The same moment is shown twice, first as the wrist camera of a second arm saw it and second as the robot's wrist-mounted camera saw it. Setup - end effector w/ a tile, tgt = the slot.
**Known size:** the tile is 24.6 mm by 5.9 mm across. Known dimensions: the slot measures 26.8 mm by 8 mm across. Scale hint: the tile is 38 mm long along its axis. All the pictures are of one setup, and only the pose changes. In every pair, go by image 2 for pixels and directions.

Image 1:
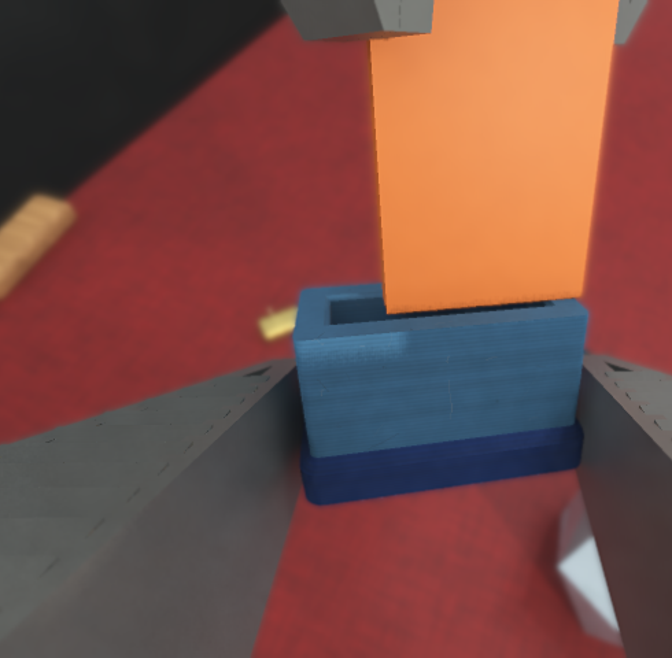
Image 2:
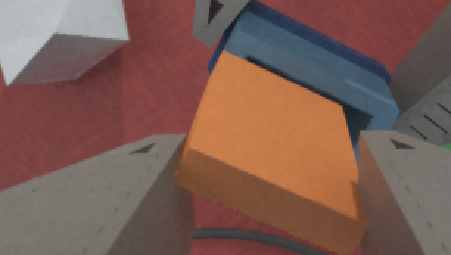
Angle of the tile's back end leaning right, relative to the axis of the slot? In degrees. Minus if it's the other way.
0.0
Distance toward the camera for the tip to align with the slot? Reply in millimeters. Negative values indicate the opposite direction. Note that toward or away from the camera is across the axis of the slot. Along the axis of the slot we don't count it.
-3
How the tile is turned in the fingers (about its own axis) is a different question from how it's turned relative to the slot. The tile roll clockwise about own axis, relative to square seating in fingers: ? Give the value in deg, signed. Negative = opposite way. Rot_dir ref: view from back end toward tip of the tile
27.9
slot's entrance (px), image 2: (301, 105)
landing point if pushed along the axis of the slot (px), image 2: (276, 90)
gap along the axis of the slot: 0 mm

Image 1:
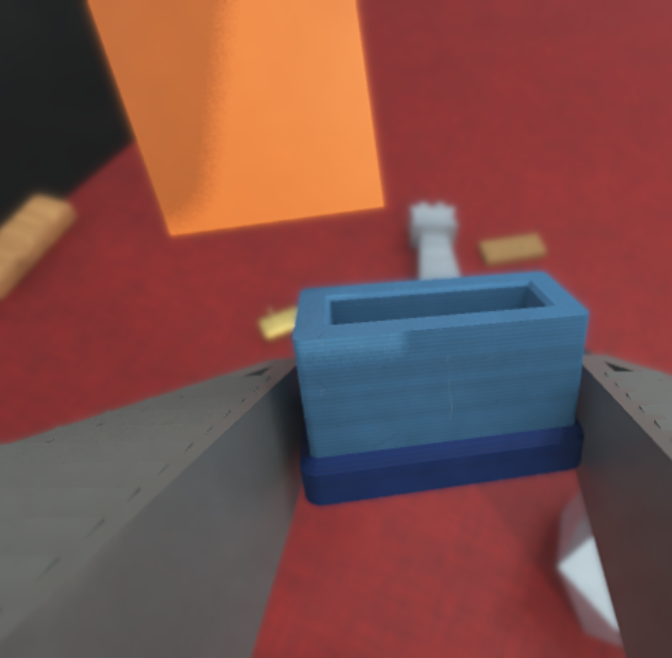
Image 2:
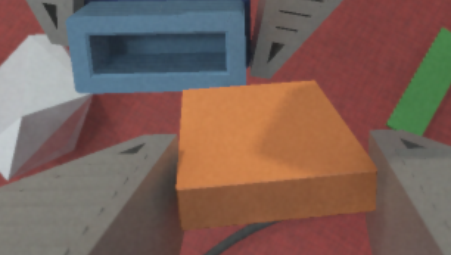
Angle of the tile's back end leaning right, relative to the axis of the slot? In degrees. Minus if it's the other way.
4.1
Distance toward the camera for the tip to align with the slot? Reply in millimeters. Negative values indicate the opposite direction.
2
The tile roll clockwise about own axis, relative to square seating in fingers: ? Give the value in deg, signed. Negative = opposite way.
-0.2
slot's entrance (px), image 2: (158, 54)
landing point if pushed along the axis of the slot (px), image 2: (249, 82)
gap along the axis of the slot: 10 mm

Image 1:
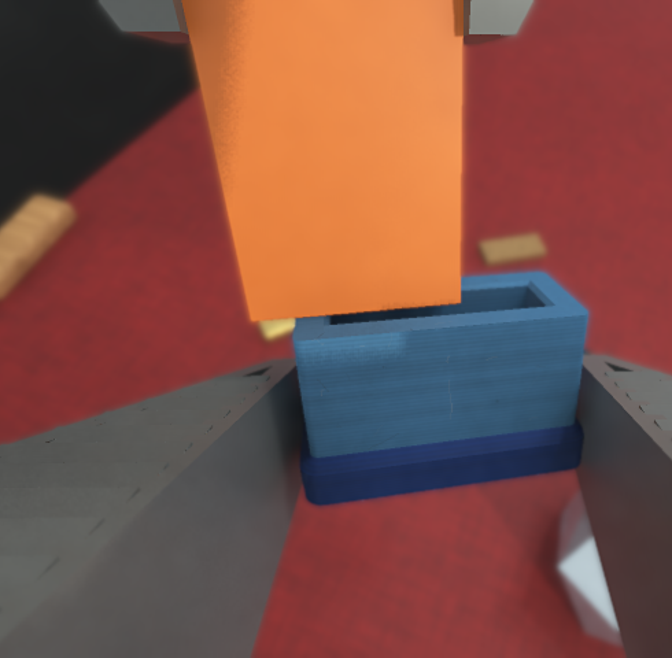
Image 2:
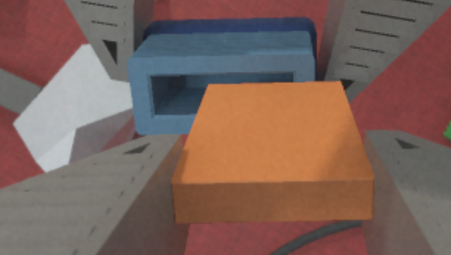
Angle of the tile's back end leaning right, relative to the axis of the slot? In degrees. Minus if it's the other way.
0.0
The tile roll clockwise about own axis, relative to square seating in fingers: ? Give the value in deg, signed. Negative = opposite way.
0.0
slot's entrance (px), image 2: (222, 95)
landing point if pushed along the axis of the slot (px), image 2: (274, 96)
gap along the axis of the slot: 0 mm

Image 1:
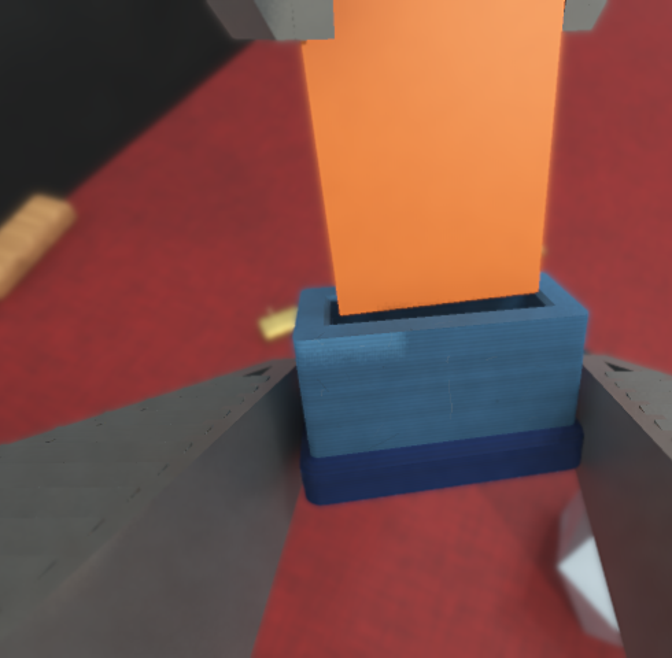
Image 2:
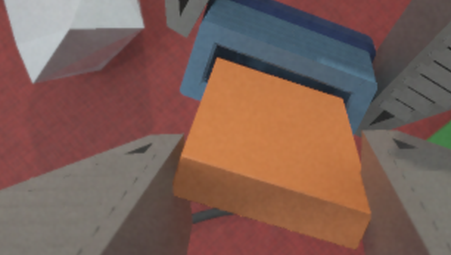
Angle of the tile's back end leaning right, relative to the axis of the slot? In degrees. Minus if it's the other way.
2.6
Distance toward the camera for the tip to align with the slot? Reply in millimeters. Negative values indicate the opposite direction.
0
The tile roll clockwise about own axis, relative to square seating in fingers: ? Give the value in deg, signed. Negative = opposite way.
20.6
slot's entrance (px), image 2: (277, 89)
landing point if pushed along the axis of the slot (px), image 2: (275, 90)
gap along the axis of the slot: 1 mm

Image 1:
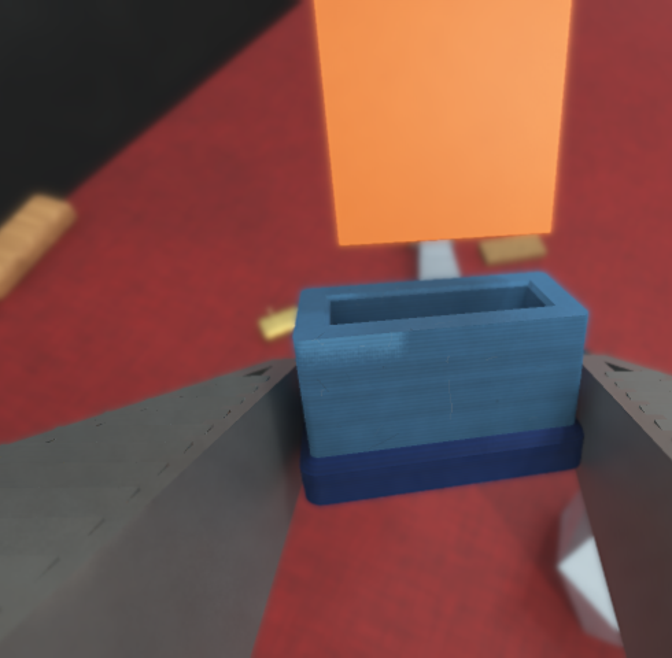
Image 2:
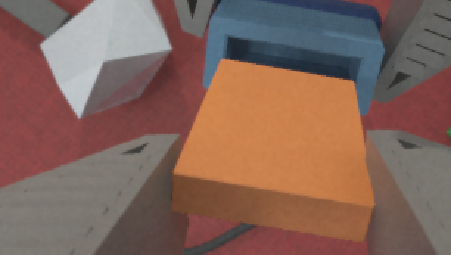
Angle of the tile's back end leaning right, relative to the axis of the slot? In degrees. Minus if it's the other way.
0.0
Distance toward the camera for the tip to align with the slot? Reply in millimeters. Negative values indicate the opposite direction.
0
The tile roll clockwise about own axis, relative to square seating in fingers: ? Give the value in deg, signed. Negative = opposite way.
10.4
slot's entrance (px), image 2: (291, 67)
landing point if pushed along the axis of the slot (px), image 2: (287, 66)
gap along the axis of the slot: 9 mm

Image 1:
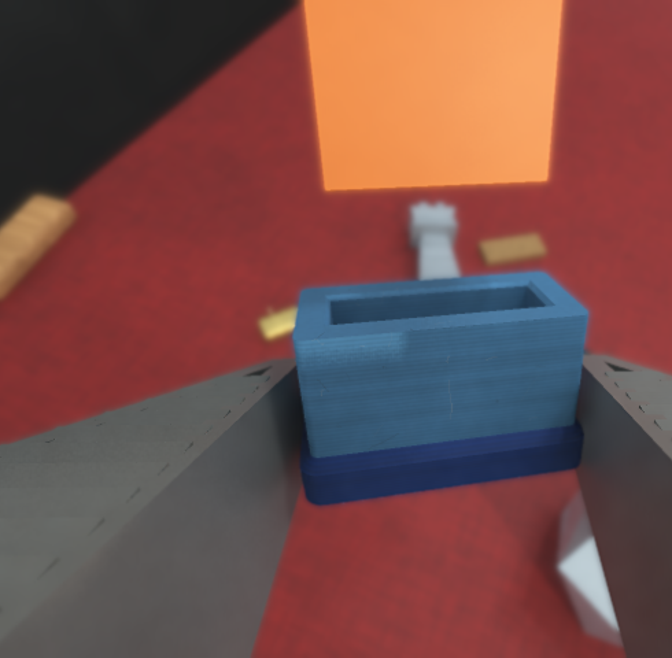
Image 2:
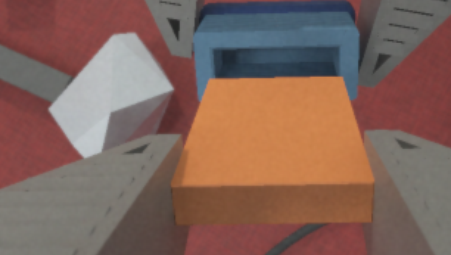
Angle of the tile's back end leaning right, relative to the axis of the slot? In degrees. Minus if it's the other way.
0.0
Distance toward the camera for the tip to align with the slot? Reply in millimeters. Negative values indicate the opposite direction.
0
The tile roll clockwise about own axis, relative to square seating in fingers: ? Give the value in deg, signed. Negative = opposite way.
0.0
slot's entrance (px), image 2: (276, 67)
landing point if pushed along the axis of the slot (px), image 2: (276, 67)
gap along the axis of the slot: 15 mm
